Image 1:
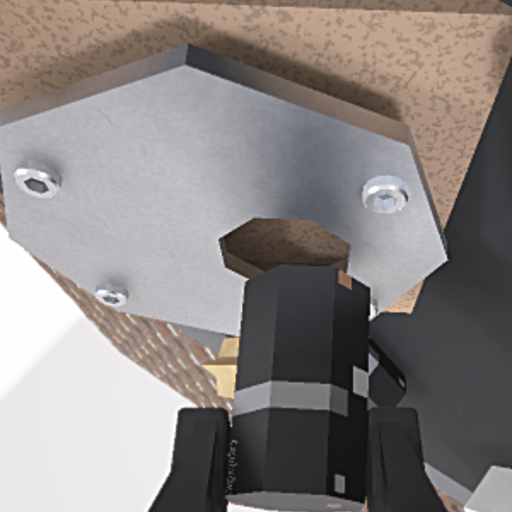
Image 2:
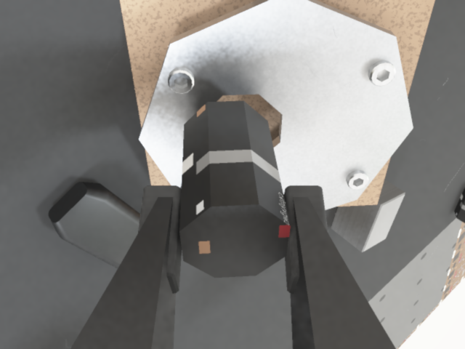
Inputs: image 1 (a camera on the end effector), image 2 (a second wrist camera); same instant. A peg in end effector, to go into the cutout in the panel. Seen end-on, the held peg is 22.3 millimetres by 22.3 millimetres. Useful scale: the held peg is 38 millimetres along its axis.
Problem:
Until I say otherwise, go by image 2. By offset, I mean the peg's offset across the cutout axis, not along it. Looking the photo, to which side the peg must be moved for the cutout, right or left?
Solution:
Right

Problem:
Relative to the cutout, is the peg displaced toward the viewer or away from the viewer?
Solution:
Toward the viewer

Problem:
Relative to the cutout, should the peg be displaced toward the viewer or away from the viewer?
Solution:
Away from the viewer

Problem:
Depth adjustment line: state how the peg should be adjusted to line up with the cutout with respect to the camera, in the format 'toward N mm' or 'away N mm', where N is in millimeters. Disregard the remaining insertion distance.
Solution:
away 3 mm
